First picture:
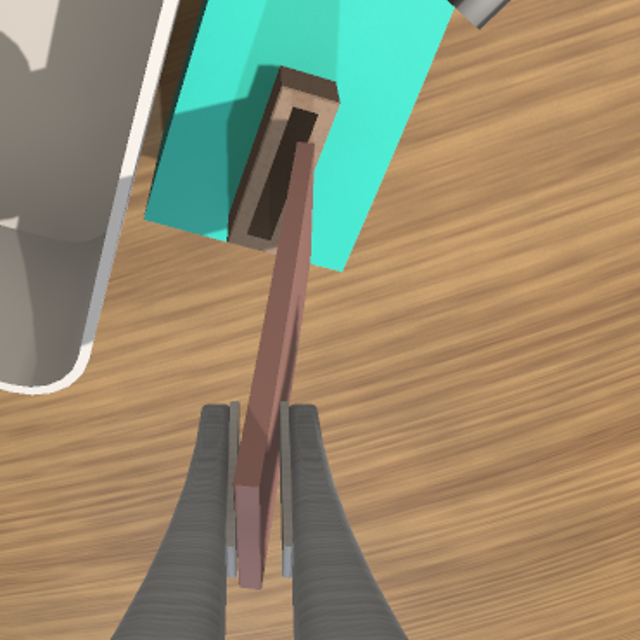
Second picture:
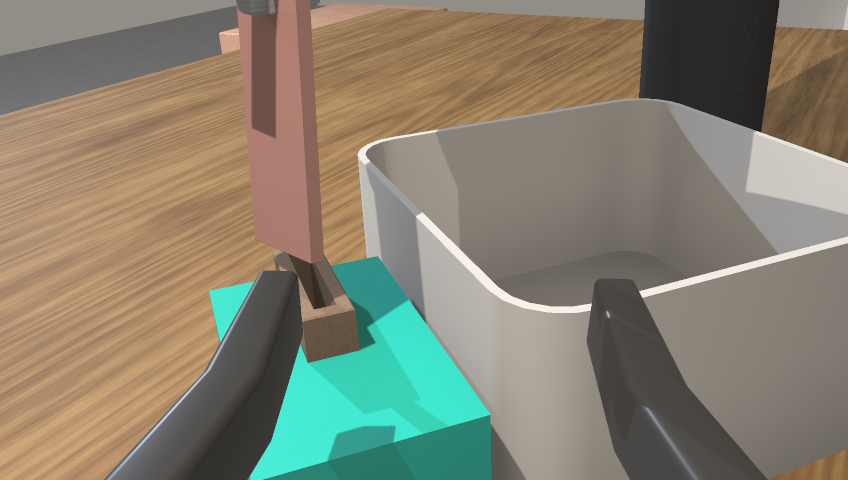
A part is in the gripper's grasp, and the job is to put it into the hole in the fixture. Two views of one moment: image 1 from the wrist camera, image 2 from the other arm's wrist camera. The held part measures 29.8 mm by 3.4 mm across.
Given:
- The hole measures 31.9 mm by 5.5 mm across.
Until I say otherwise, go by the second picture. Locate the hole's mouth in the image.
(310, 277)
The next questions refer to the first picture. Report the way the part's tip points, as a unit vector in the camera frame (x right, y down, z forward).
[0.14, -0.58, 0.80]
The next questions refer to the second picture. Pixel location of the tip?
(287, 250)
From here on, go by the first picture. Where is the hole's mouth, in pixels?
(281, 176)
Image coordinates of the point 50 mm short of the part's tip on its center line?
(273, 394)
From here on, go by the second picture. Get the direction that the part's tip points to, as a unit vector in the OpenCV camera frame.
[0.02, 0.97, 0.25]
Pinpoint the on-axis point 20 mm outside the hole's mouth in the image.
(301, 204)
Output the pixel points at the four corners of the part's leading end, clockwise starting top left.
(255, 239), (267, 237), (324, 261), (311, 264)
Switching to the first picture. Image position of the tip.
(304, 203)
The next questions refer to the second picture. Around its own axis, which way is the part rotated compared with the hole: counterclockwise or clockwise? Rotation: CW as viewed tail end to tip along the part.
Counterclockwise
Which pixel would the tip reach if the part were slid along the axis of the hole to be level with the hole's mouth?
(292, 281)
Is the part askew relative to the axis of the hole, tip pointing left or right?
Left
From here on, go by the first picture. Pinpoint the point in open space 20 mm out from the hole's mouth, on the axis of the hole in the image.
(283, 226)
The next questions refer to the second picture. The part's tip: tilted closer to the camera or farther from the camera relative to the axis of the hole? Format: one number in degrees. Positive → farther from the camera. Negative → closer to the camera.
-10
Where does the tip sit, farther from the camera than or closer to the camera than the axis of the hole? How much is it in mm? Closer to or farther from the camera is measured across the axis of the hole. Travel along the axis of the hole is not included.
Closer, 0.7 mm
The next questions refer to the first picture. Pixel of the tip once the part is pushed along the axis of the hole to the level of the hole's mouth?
(302, 182)
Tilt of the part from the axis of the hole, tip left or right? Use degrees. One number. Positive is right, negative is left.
8
